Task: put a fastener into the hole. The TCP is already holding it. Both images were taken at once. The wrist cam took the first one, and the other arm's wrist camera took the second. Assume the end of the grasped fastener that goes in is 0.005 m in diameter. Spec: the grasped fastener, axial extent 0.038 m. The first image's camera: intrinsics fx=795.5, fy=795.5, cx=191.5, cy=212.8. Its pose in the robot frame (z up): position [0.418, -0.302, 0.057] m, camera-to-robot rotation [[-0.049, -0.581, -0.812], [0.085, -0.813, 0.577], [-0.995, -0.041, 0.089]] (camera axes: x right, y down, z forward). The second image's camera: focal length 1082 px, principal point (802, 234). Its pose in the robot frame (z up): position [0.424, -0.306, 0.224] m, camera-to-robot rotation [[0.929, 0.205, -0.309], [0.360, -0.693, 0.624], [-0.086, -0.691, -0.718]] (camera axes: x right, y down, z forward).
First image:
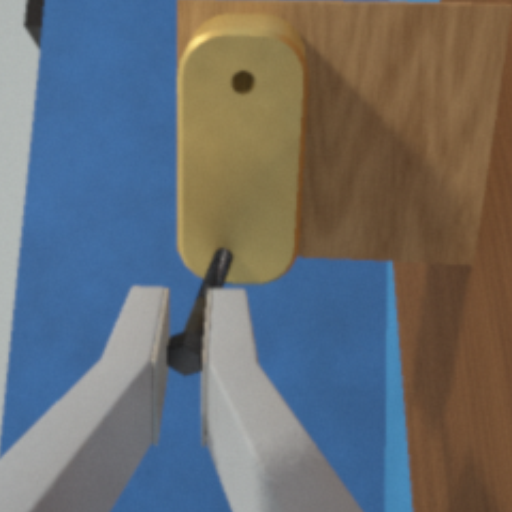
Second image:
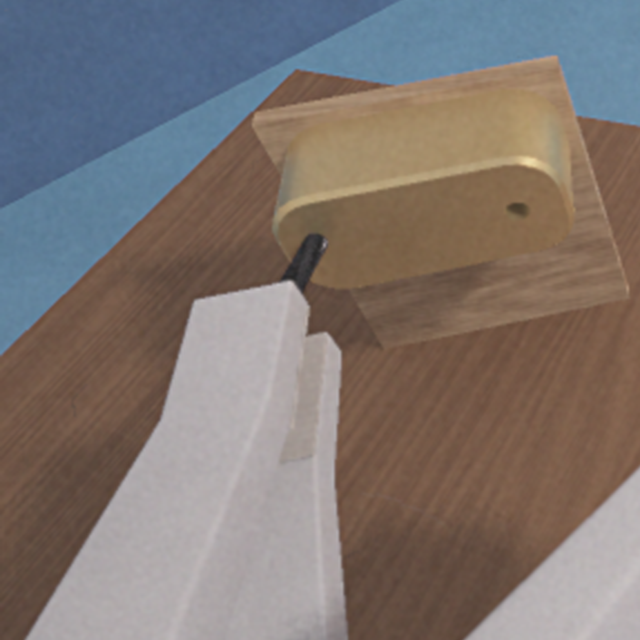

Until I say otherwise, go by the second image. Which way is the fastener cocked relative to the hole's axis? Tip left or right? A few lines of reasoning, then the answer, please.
Tip at (316, 241)
10 mm back along its center line: (300, 270)
If it were straight, that would be at (311, 274)
The difference has a component of 11.2 px left
At about 5.28 px/mm, that's 11.2 / 5.28 = 2.1 mm
Its rear end leans asin(2.1 / 10) = 12° that way, so its tip points right
Answer: right
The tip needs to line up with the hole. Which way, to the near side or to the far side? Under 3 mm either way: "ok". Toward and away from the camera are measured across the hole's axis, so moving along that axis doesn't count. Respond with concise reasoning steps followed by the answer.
The second image: tip at (316, 241), hole at (517, 211)
The first image: tip at (223, 255), hole at (243, 82)
Let g be the gap along the axis, d the offset away from the second image's camera, and s the offset to the right in the second image
s ≈ -40.4 mm
In the second image it looks 5.8 mm out along the axis: 0.68 g + 0.73 d + 0.09 s = 5.8
In the first image it looks 2.5 mm across the axis (right is positive): 0.97 d + 0.23 s = 2.5
Solving: g = 0.8 mm, d = 12.2 mm
Answer: near side
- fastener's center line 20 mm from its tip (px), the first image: (204, 306)
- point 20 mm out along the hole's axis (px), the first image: (239, 104)
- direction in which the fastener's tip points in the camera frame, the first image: [0.24, -0.51, 0.82]
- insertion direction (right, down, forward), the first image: [0.10, -0.37, 0.92]
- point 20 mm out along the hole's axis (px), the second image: (518, 277)
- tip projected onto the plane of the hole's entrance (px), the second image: (317, 239)
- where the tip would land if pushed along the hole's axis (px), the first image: (223, 254)
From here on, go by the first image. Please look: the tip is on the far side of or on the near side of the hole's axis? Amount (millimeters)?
42.3 mm to the far side
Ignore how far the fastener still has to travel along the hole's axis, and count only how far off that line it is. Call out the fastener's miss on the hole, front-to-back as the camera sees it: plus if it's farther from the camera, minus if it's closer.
+42.3 mm
